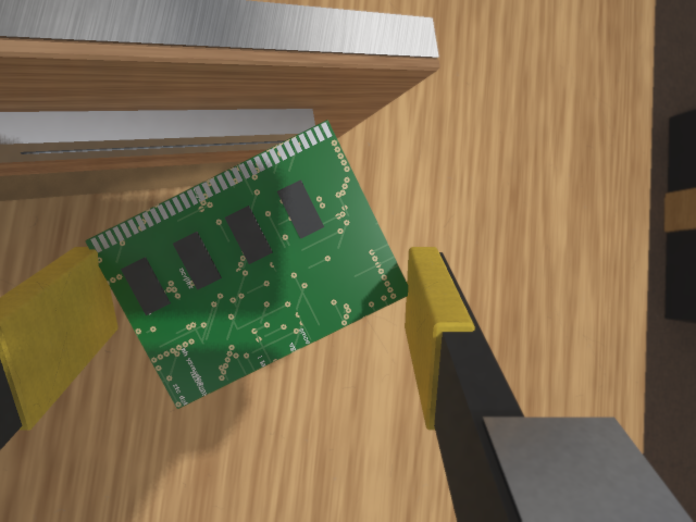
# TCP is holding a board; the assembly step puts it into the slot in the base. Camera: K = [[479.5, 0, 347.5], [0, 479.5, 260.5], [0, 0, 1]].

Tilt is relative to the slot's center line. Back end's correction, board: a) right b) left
b
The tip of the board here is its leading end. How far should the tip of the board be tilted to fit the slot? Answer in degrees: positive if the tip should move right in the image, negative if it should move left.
+17°
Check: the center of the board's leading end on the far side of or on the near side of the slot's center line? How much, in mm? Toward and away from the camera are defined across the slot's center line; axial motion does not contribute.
13.7 mm to the near side
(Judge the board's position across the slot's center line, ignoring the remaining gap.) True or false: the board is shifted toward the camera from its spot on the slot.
True
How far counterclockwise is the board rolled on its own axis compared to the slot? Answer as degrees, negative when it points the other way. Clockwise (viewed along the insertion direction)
+27
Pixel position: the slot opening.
(168, 146)
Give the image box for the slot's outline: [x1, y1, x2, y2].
[24, 140, 283, 154]
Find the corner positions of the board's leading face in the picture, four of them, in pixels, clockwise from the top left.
(88, 238), (323, 121), (323, 122), (92, 238)
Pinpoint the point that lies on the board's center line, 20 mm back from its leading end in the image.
(244, 254)
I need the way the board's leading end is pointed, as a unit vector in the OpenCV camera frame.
[-0.44, -0.89, -0.09]
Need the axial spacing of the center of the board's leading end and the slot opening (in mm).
12.6
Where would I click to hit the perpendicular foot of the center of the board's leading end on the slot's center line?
(176, 194)
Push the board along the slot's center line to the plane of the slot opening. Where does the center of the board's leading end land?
(197, 128)
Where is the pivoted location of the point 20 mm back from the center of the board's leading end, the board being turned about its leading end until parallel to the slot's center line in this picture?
(220, 262)
